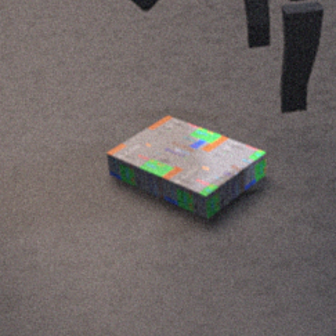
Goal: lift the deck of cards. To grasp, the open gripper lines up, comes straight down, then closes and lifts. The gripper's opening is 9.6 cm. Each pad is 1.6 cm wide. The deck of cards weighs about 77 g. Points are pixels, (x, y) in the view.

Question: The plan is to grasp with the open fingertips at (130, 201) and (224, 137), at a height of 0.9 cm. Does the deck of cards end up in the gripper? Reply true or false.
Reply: true
